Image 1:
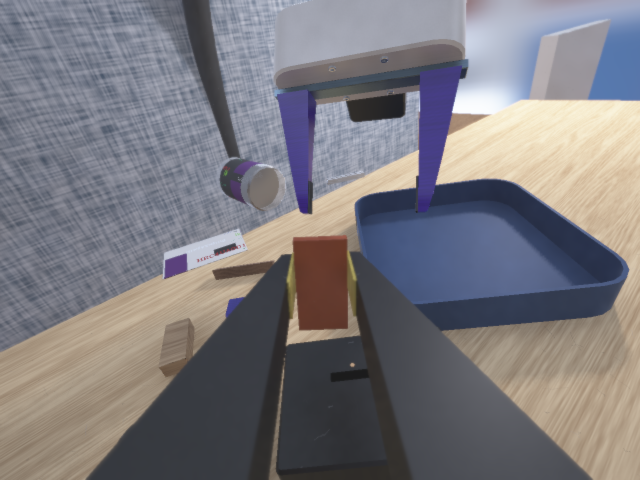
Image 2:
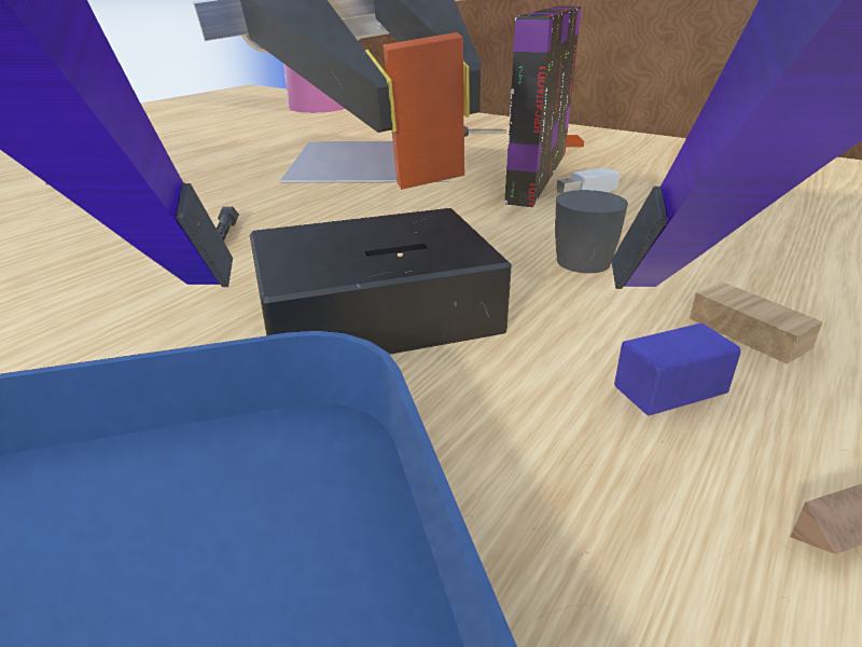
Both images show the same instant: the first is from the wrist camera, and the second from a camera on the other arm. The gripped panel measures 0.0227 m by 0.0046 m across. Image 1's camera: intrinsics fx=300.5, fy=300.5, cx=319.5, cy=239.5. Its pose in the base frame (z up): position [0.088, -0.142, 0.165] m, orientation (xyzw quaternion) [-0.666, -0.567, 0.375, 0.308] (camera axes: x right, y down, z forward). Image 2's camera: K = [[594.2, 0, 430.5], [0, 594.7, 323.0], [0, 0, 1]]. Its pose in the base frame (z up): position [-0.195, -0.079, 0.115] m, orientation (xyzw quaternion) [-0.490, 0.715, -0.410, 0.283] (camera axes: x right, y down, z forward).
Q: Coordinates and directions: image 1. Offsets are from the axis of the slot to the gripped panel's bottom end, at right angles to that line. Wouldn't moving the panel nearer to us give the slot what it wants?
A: Yes
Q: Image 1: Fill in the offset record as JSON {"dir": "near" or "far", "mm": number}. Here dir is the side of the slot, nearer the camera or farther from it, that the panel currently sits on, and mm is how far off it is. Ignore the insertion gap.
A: {"dir": "far", "mm": 9.0}
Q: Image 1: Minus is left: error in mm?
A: -10.2 mm
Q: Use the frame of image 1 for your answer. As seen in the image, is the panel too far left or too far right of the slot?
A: Too far left
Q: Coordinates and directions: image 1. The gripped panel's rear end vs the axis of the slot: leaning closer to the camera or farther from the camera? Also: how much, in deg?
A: 11 degrees farther
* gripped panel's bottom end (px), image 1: [323, 326]
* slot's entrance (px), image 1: [353, 374]
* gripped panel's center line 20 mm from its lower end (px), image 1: [321, 289]
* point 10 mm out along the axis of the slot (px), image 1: [351, 362]
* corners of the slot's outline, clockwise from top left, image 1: [330, 372], [376, 367], [378, 376], [330, 382]
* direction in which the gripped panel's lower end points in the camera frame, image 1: [0.04, 0.94, 0.35]
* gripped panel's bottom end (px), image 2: [431, 179]
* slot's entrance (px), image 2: [396, 249]
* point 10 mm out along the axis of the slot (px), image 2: [395, 223]
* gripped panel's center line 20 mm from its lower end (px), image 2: [427, 123]
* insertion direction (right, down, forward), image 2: [0.00, 0.86, 0.50]
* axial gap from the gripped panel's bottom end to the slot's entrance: 27.4 mm
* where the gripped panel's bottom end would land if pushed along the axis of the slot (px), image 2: [431, 254]
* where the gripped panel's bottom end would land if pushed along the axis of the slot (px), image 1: [331, 362]
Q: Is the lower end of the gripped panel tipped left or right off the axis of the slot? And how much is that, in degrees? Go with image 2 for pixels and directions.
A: 3 degrees right
